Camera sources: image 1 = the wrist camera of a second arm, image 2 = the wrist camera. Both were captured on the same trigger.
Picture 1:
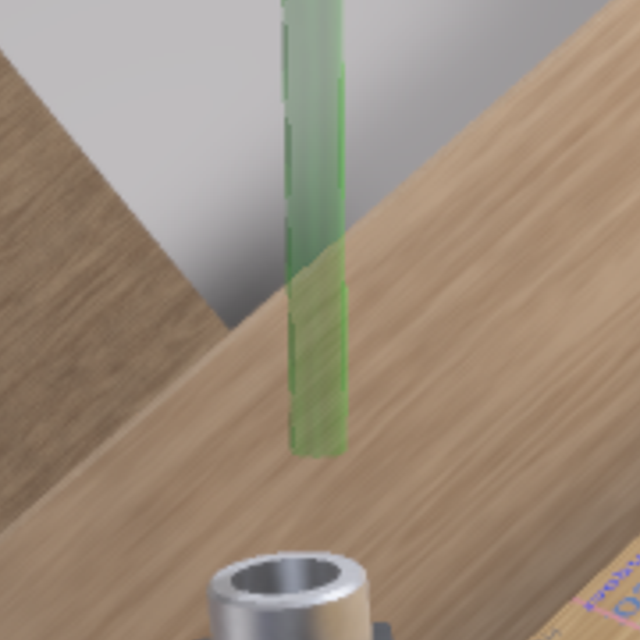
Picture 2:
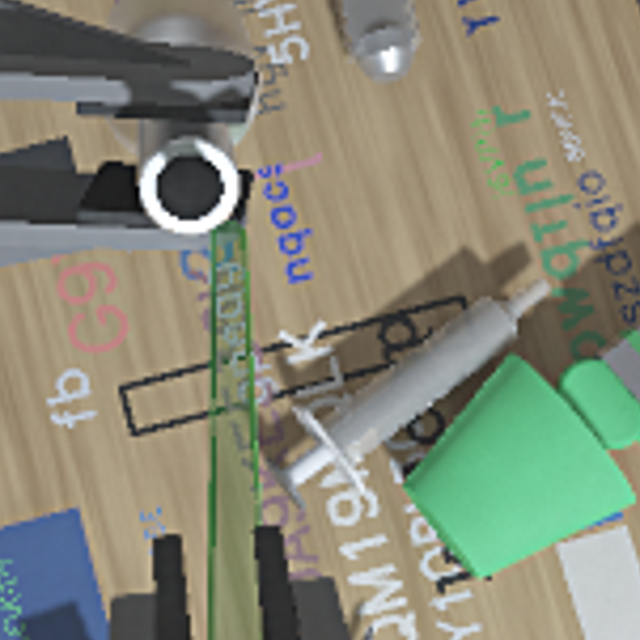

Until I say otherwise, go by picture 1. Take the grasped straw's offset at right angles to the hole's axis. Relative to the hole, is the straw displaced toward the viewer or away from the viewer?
Away from the viewer
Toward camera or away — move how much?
4.4 mm toward the camera.
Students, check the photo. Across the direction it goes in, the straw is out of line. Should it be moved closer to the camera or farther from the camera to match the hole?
Closer
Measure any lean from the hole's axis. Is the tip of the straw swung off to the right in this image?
No.
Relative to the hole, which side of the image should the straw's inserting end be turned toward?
Right
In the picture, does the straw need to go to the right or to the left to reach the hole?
It needs to go to the left.
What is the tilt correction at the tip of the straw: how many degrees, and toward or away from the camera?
2° toward the camera
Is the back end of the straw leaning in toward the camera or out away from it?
toward
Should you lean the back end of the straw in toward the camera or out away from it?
away
